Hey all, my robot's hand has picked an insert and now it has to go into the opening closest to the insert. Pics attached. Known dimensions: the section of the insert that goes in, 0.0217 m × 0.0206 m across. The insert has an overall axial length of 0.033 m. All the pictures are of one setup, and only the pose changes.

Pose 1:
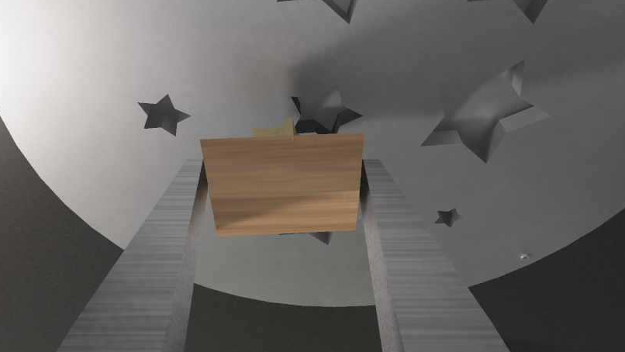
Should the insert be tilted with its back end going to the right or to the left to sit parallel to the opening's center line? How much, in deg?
2° left

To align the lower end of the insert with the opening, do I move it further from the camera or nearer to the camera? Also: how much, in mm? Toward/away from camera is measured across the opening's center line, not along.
1.3 mm nearer

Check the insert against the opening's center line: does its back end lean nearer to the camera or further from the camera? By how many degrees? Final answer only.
0°

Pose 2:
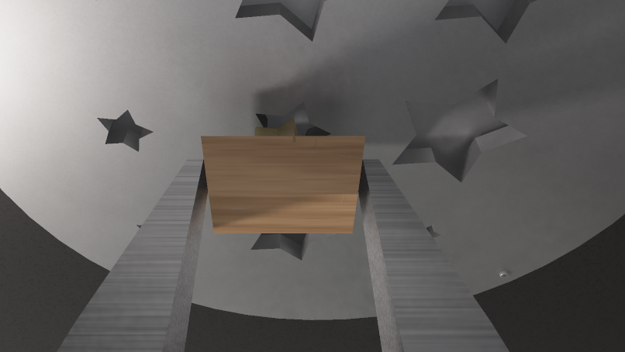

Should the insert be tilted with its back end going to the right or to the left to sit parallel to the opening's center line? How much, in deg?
1° left

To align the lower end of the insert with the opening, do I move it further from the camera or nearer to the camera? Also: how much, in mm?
1.3 mm nearer

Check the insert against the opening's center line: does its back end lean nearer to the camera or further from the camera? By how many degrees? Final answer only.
1° nearer

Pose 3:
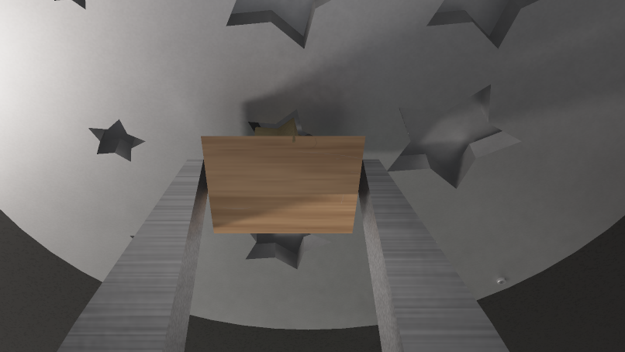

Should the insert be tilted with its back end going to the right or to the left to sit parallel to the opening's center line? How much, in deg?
0°

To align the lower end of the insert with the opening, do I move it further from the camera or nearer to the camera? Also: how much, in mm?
0.0 mm

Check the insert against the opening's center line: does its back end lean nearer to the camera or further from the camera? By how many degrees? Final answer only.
0°

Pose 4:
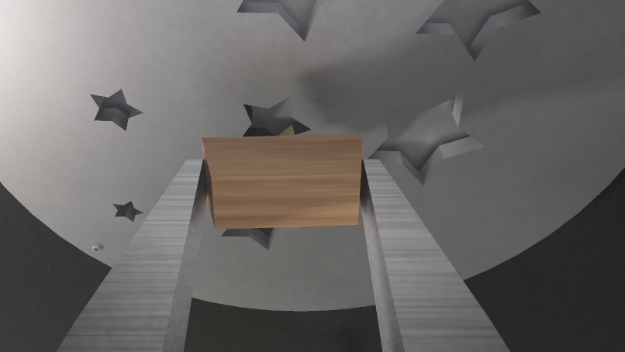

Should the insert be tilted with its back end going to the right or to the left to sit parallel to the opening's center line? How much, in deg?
2° left

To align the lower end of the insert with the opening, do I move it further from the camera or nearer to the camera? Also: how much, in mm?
0.5 mm nearer

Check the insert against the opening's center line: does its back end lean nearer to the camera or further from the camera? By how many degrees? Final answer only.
16° nearer
